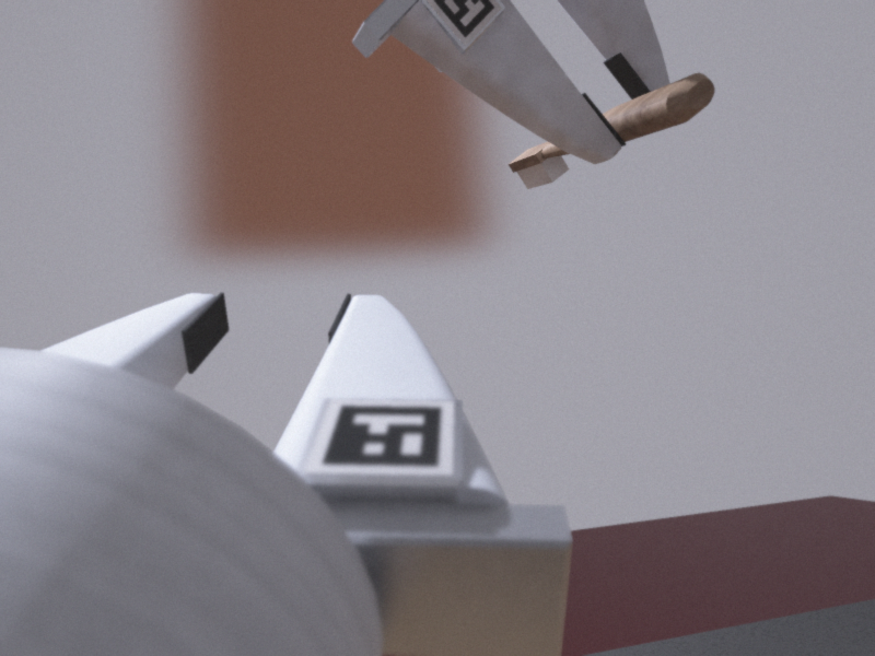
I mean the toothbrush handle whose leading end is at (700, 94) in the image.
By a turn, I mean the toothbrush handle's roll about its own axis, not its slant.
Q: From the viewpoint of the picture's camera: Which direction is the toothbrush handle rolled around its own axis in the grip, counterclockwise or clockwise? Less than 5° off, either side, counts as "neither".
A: Clockwise
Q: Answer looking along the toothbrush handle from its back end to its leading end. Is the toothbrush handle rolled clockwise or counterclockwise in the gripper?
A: Counterclockwise
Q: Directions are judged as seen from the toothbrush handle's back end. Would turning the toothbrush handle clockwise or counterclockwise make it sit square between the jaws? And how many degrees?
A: 10° clockwise
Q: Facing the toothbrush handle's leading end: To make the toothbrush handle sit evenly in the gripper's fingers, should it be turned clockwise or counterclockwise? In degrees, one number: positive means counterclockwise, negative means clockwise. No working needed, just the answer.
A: 10
